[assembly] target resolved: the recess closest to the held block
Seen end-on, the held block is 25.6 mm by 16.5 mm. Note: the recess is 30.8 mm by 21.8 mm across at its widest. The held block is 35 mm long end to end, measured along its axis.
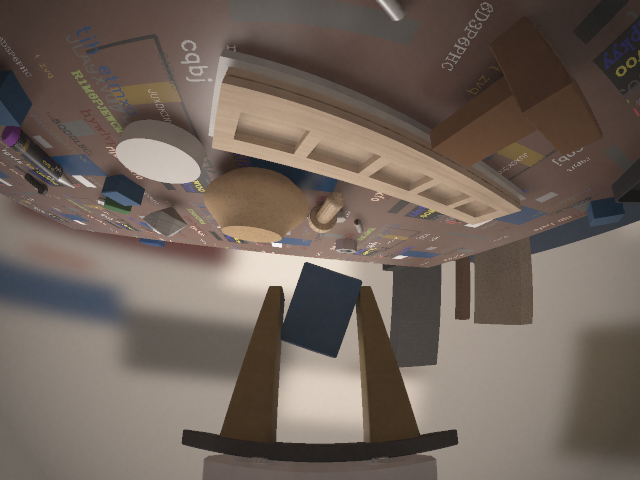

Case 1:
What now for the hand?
Tilt the held block's back end 15° right and 2° closer to the camera, pivoting on its leading end. Roll it 24° clockwise, as seen from its back end. Move the held block 4.9 mm closer to the camera. Then slide it straight in.
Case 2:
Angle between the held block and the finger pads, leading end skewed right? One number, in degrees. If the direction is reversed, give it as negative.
19
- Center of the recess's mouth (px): (343, 156)
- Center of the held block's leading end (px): (333, 272)
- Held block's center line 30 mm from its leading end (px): (311, 335)
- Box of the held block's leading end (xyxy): [306, 261, 361, 281]
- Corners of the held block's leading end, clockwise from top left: (306, 261), (361, 280), (356, 281), (308, 265)
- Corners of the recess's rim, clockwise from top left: (324, 135), (381, 156), (358, 173), (306, 157)
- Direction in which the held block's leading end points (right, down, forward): [0.32, -0.93, 0.18]
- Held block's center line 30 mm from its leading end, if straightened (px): (328, 339)
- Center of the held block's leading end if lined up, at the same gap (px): (336, 271)
